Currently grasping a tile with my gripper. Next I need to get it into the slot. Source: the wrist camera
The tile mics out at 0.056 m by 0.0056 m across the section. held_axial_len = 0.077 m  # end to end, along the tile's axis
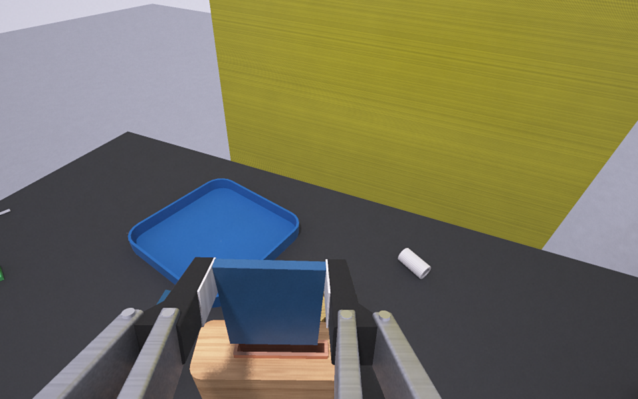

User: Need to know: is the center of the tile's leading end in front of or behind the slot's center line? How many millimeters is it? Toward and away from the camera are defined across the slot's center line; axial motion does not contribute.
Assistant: Behind, 2.3 mm
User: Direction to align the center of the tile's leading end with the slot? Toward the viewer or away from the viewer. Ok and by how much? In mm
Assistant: Toward, 2.3 mm
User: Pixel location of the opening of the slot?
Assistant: (281, 347)
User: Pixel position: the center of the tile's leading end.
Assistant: (274, 340)
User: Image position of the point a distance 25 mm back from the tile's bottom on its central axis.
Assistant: (273, 319)
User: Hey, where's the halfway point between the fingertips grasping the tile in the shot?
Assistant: (271, 274)
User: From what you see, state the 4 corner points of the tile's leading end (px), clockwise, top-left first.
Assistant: (231, 335), (317, 336), (317, 345), (230, 343)
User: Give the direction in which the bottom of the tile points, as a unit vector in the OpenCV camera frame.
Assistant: [-0.06, 0.77, 0.64]
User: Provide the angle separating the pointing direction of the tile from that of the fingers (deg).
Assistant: 72°
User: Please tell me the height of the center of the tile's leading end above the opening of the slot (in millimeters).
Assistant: 5.8 mm
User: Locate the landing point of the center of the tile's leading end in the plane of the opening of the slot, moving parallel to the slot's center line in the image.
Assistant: (274, 344)
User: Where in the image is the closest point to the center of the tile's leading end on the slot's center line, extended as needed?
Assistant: (281, 343)
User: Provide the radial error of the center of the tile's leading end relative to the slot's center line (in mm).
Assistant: 5.0 mm
